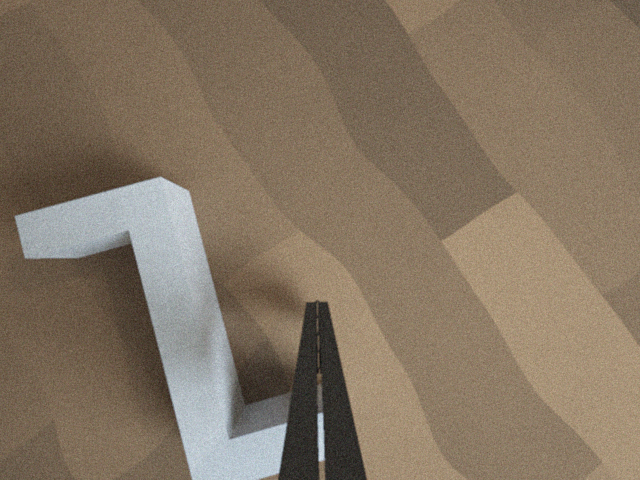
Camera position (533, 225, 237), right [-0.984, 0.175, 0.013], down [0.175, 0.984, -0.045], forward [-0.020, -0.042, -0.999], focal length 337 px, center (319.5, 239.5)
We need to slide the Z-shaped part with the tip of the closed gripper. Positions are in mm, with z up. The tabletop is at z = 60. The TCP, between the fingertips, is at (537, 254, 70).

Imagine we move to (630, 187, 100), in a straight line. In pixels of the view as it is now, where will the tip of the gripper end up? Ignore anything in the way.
(61, 203)

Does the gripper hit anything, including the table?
Yes.

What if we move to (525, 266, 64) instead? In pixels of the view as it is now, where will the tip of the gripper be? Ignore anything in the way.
(345, 331)

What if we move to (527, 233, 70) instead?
(329, 267)

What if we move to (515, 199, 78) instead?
(342, 193)
